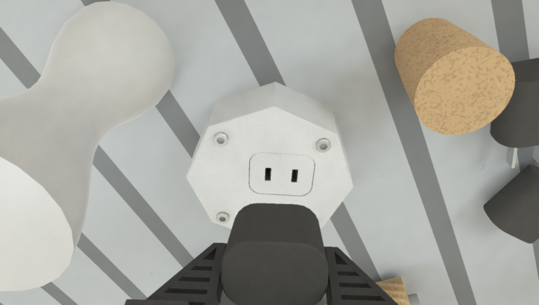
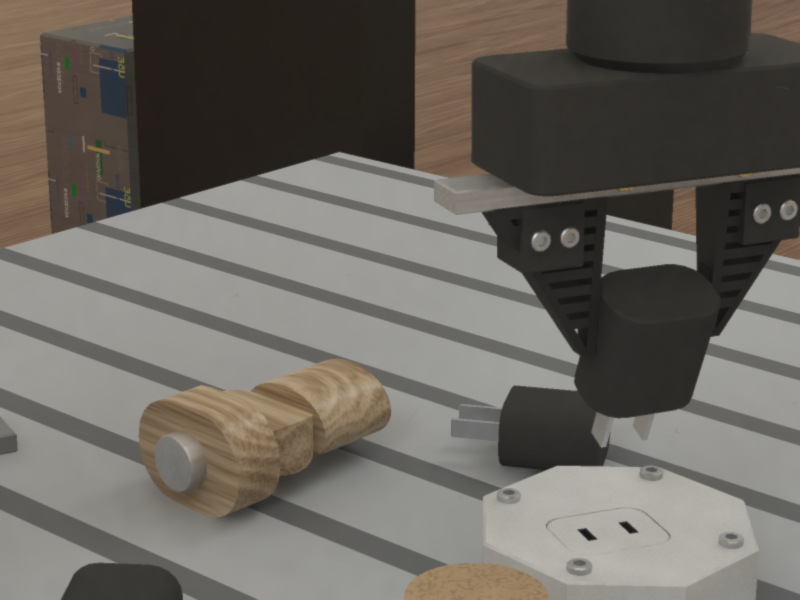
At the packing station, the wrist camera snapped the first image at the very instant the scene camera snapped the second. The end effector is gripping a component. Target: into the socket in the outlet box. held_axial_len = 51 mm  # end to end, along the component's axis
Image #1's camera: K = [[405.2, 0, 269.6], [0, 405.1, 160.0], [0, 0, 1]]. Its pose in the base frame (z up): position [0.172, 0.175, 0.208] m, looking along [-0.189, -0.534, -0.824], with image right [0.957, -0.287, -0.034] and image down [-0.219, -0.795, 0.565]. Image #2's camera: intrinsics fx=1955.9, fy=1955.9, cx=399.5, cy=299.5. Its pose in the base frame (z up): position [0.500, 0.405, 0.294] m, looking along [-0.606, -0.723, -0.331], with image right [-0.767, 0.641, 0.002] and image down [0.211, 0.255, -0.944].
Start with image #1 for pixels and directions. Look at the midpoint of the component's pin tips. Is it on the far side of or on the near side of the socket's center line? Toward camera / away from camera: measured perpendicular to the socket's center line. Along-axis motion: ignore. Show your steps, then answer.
Image #1: tip at [277, 213], socket at [281, 175]
Image #2: tip at [619, 437], socket at [607, 530]
Let g be the gap along the axis, d the offset away from image #1's camera, and s the offset to the right in image #1
s ≈ -1.5 mm
In image #1 it looks 16.0 mm out along the axis: 0.59 g + 0.8 d + 0.01 s = 16.0
In image #2 it looks 25.6 mm out along the axis: 0.9 g + 0.38 d - 0.22 s = 25.6
Solving: g = 28.5 mm, d = -1.0 mm
Final answer: Near side

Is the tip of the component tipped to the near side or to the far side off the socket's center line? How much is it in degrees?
20° to the far side

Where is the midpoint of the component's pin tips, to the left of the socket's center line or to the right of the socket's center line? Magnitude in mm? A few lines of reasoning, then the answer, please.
Tip at [277, 213], socket at [281, 175]
Gap along the axis ≈ 28.7 mm
Pushed straight in, it lands at [278, 172]
Its miss has a component of 3.2 px left
Scale that way ≈ 2.1 px/mm
Offset = 3.2 / 2.1 = 1.5 mm
Final answer: 1.5 mm left

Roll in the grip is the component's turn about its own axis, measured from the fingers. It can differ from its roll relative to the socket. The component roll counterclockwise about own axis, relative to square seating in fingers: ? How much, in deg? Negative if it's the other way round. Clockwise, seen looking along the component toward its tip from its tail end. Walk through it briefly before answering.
Across its tip, its midline runs from [259, 212] to [294, 214]
Square in the fingers, that would run from [259, 212] to [294, 214]
So it's rolled about 0°
Final answer: 0

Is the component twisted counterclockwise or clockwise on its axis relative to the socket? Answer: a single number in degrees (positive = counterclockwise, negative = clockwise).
2

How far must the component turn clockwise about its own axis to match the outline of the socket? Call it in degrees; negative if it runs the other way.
2

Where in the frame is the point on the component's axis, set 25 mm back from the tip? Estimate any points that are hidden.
[275, 239]

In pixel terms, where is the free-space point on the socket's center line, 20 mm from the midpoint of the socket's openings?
[280, 202]

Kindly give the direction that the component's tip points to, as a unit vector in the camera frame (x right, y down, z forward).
[0.03, -0.24, 0.97]

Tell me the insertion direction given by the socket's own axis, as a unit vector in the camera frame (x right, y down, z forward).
[0.03, -0.57, 0.82]

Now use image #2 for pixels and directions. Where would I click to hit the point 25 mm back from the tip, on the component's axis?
[638, 367]

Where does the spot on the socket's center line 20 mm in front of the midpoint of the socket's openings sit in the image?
[610, 465]

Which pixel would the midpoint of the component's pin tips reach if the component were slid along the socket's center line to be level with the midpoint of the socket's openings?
[614, 531]

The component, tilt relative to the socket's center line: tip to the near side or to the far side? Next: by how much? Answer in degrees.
18° to the far side

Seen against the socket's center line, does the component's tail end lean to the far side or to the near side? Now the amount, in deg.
18° to the near side
